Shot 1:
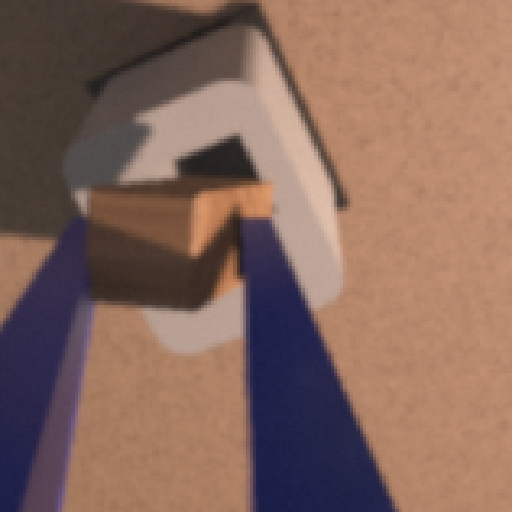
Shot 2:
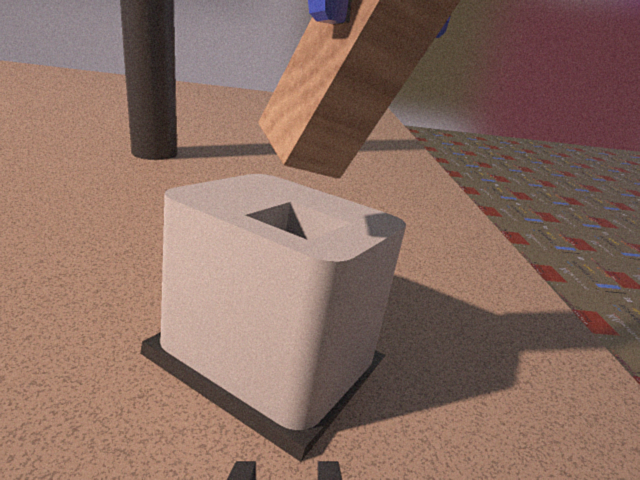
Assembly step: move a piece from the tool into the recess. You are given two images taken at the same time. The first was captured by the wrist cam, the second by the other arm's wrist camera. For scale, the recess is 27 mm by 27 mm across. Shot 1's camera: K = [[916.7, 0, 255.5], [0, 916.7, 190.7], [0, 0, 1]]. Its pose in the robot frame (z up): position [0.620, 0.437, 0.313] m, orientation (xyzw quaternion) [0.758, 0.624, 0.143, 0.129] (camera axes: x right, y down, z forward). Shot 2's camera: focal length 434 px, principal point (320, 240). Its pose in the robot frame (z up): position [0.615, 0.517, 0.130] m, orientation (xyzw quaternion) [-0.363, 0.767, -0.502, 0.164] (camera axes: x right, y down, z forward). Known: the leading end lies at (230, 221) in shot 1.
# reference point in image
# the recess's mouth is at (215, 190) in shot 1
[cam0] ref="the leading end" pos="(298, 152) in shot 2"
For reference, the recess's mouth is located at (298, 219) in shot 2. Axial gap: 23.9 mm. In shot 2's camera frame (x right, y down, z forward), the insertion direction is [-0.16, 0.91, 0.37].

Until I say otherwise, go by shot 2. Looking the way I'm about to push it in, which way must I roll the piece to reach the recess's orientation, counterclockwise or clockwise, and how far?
Counterclockwise, 25°.
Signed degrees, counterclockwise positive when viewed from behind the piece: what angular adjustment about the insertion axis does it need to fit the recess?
+25
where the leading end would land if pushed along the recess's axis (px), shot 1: (234, 185)
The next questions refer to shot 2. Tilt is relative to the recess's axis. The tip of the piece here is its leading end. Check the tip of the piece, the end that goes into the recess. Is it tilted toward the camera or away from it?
Away from it
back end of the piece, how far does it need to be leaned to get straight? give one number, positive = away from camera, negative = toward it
+12°
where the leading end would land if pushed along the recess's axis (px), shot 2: (288, 221)
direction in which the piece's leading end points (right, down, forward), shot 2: [-0.50, 0.71, 0.49]
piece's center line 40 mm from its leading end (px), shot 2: (367, 36)
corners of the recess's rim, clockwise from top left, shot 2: (244, 215), (290, 201), (350, 222), (309, 240)
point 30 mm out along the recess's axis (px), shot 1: (208, 237)
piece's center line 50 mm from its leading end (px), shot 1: (171, 239)
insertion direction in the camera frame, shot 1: [0.02, -0.41, 0.91]
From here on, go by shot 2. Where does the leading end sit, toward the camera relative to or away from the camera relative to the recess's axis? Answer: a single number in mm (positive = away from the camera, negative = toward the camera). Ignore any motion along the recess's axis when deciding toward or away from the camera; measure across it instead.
-4.3
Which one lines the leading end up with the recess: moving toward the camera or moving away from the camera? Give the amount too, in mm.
away, 4.3 mm
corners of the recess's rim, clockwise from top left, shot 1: (153, 168), (238, 132), (277, 212), (194, 245)
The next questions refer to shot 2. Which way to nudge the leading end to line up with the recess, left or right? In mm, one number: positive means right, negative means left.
3.5
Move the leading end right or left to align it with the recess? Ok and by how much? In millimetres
right, 3.5 mm
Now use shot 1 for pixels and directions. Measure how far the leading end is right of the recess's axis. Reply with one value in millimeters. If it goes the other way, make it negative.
5.0
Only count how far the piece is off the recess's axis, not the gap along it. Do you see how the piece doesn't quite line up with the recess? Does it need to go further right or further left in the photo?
It needs to go further left.
